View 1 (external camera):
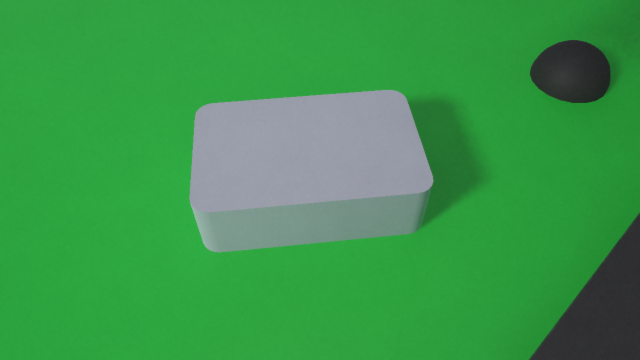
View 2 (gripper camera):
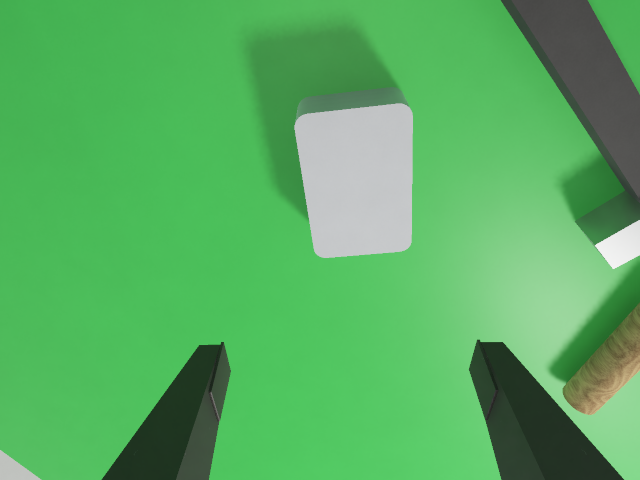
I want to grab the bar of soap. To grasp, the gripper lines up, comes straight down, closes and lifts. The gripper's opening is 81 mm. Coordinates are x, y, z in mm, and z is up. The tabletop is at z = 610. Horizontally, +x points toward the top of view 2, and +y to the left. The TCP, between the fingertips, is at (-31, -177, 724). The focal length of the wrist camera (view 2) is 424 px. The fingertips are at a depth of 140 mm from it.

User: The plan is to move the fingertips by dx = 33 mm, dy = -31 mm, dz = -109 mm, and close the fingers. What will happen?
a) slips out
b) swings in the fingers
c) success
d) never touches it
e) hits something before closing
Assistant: e

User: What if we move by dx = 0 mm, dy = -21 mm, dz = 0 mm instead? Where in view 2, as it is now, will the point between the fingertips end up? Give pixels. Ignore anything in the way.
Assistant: (413, 356)

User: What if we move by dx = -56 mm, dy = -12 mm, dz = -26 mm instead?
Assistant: (368, 388)

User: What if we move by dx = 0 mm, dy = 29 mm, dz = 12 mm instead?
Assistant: (258, 384)

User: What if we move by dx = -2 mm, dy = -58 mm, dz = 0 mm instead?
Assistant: (522, 361)

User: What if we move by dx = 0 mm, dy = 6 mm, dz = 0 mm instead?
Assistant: (329, 355)

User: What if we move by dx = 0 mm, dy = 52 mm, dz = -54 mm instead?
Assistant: (224, 254)

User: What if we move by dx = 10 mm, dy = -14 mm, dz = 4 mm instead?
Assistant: (397, 344)

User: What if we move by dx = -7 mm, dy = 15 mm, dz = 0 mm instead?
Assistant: (303, 367)
